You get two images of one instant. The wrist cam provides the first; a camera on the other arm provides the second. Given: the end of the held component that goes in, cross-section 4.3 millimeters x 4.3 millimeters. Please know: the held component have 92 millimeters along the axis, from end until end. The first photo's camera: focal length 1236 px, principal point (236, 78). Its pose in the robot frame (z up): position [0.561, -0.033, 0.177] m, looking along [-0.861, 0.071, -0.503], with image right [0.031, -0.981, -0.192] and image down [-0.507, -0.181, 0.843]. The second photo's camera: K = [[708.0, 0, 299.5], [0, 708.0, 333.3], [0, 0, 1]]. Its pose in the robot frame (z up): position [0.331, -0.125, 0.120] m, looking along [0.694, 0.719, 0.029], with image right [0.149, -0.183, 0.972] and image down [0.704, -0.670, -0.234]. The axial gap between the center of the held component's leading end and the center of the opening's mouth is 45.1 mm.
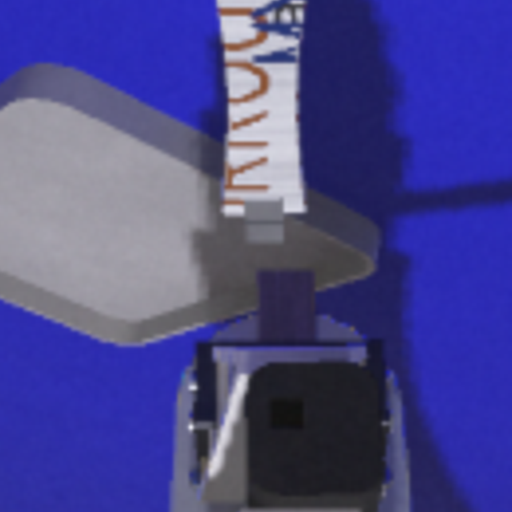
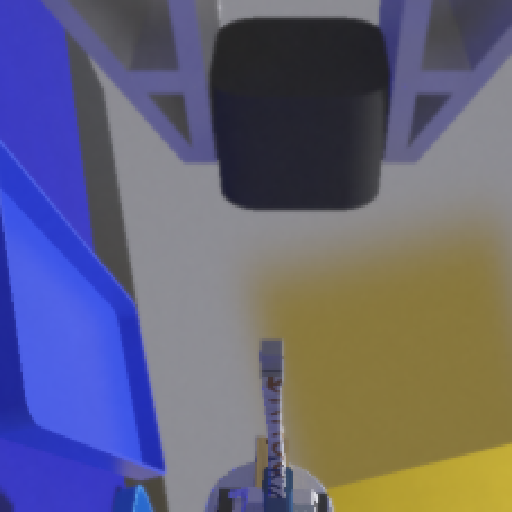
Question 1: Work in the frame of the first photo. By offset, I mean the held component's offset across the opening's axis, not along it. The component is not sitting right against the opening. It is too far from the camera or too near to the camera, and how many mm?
Too far from the camera, by 3.1 mm.

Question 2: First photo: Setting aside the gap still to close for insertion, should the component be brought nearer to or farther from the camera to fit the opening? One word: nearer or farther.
nearer

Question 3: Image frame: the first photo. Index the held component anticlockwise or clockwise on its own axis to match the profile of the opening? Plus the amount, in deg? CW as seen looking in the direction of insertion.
Can't tell exactly from this view: probably between 8.0° clockwise and 22.0° anticlockwise. I'd look again from closer, or from another side.

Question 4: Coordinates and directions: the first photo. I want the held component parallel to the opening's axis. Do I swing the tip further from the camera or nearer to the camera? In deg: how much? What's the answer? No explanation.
0.0°

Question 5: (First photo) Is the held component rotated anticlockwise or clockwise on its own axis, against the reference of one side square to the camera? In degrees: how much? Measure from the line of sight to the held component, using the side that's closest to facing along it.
Hard to tell from this view: somewhere between 12.0° clockwise and 21.0° anticlockwise. I'd look again from closer, or from another side.

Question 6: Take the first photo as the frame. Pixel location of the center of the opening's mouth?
(286, 411)

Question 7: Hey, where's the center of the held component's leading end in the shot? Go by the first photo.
(264, 227)

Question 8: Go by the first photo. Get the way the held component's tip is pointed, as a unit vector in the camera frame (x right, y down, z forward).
[0.02, 0.63, 0.78]

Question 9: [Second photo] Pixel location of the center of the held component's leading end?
(271, 347)

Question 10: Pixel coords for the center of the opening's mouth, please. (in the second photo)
(283, 151)

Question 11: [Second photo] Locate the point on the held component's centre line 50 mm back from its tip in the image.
(277, 482)

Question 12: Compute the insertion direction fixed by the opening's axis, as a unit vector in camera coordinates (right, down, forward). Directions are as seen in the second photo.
[0.00, -0.67, -0.74]

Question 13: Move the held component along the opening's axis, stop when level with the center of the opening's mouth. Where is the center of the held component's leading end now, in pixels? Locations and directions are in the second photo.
(262, 139)

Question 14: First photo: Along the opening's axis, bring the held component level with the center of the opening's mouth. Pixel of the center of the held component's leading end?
(266, 391)

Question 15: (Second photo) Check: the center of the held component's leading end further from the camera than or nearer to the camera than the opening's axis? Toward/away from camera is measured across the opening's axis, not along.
further

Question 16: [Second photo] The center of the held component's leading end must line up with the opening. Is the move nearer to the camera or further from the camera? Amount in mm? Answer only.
nearer, 3.0 mm
